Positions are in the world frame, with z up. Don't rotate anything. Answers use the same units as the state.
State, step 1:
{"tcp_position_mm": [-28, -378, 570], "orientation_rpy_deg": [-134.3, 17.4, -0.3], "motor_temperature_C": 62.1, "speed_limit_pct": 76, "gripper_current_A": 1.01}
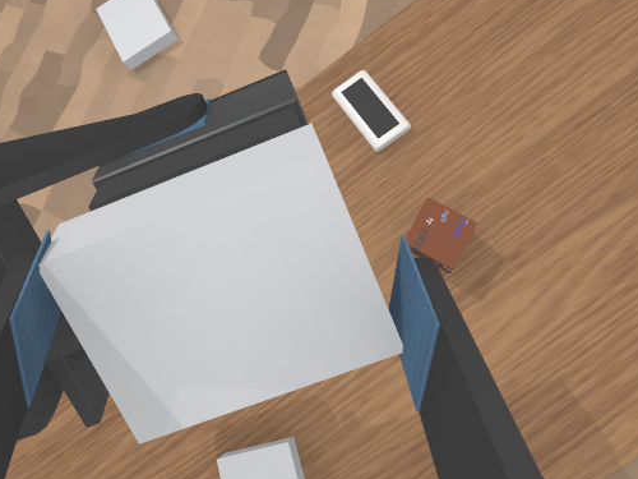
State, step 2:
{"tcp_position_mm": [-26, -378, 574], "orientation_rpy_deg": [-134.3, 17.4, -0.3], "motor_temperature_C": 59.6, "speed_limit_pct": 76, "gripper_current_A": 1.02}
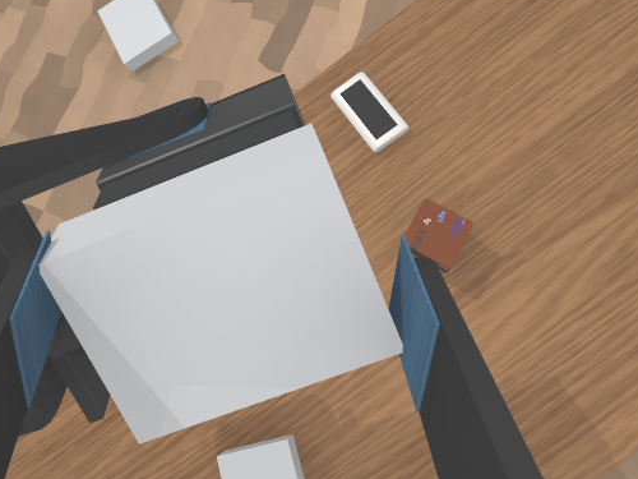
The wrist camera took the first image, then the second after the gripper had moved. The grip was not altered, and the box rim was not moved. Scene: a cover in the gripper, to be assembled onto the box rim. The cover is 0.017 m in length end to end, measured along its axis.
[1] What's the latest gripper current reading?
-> 1.02 A
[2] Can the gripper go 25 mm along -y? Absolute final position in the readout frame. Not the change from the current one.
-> [-26, -403, 574]
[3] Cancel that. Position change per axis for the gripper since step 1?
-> [2, 0, 4]
